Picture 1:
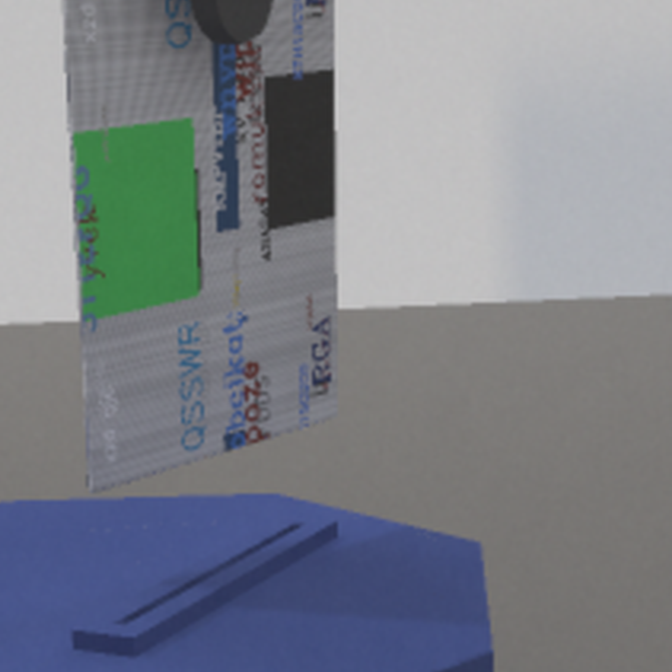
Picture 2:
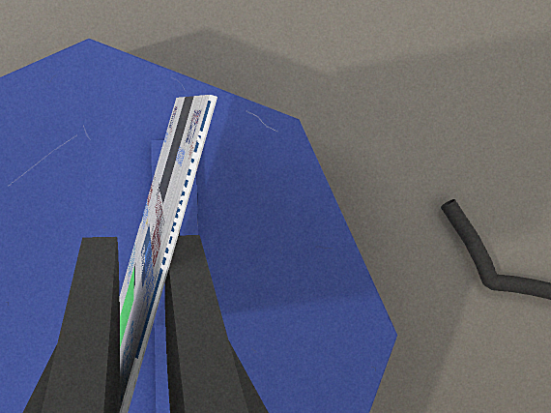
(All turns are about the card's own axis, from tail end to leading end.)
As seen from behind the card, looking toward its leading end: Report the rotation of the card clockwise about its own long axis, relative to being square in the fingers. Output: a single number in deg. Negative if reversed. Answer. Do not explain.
17
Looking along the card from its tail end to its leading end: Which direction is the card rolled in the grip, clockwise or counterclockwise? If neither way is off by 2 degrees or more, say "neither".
clockwise
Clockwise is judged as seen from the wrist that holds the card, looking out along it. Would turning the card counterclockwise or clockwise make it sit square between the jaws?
counterclockwise
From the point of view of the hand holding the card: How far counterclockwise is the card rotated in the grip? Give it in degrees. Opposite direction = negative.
-17
